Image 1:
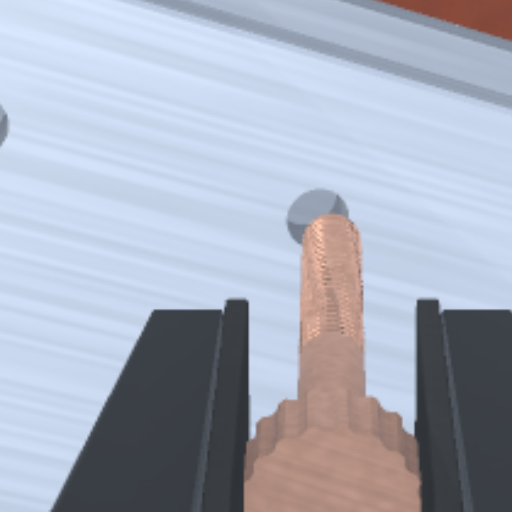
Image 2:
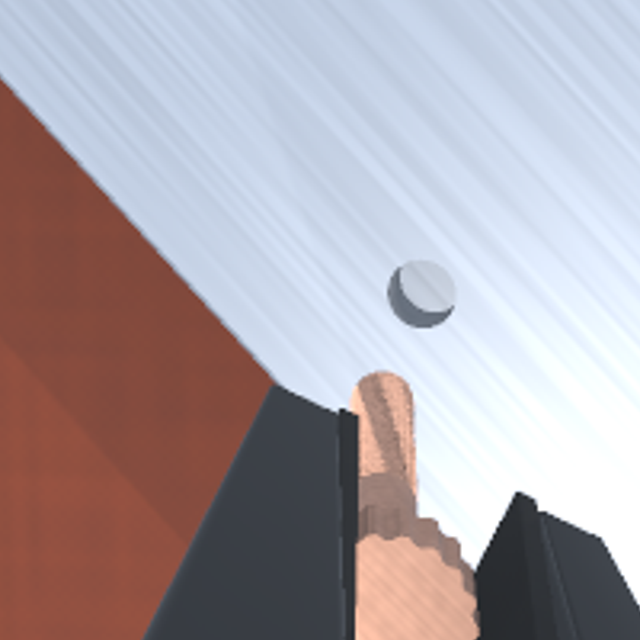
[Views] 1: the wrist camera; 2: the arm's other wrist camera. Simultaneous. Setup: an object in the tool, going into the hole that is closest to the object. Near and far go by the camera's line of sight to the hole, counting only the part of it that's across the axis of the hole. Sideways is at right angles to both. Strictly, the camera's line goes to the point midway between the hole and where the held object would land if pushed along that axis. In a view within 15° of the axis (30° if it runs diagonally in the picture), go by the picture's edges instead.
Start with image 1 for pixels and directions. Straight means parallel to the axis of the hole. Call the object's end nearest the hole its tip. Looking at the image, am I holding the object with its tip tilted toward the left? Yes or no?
No

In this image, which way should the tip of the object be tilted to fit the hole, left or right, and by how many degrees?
Left, 11 degrees

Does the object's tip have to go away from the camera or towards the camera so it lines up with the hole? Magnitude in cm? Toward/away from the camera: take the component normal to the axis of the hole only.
away, 0.4 cm

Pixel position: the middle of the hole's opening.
(317, 218)

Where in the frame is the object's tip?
(331, 239)

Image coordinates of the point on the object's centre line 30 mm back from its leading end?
(331, 477)

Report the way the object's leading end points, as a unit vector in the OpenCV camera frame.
[0.00, -0.23, 0.97]

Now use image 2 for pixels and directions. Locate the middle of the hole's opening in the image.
(421, 294)

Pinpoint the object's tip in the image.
(382, 400)

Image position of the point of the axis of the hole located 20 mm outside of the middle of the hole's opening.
(364, 371)

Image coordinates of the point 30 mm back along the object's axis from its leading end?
(382, 598)

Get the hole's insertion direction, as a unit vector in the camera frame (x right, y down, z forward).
[0.21, -0.11, 0.97]

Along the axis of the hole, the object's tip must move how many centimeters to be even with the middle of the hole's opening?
1.2 cm

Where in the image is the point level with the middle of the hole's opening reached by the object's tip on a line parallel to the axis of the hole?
(417, 350)

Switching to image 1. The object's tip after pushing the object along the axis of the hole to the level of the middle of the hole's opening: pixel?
(298, 174)

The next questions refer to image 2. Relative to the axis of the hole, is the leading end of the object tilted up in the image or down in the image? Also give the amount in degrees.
up, 4°

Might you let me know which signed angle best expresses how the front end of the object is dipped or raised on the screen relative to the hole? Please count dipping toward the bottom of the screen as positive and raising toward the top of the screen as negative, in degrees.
-4°
